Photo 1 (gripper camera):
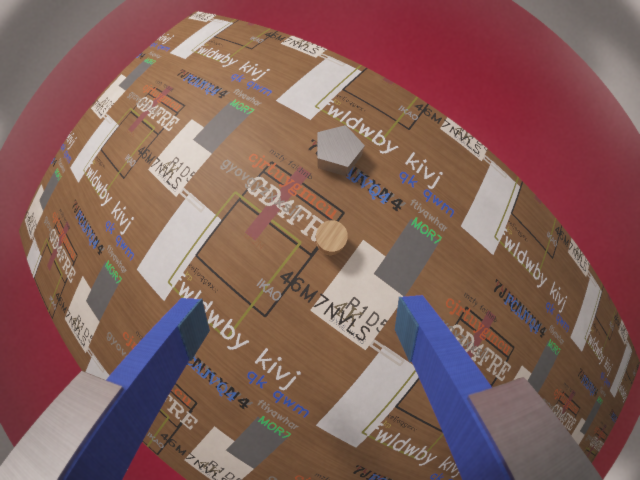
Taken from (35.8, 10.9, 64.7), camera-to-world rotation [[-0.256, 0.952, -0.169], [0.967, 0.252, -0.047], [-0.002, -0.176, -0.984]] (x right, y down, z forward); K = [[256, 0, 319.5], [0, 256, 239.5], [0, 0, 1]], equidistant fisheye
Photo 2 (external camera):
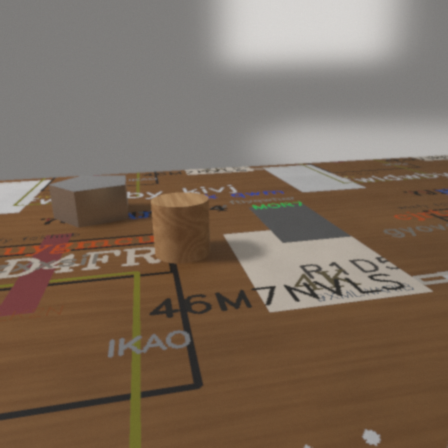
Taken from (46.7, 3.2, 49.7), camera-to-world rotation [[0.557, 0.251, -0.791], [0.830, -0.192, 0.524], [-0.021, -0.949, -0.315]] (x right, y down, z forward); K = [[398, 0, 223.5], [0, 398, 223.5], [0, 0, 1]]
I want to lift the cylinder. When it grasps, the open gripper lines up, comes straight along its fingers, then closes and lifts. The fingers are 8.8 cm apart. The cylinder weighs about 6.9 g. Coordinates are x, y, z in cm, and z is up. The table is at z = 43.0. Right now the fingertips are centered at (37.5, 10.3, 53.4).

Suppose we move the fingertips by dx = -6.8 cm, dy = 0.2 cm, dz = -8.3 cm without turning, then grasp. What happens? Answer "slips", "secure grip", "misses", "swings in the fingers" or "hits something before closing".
secure grip

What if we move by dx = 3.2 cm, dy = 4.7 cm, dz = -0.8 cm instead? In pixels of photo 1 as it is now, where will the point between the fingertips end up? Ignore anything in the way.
(375, 396)

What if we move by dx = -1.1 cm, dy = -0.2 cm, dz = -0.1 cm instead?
(301, 293)

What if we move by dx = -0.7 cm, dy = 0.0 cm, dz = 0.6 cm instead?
(301, 303)

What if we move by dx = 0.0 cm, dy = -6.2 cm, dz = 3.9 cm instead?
(125, 272)
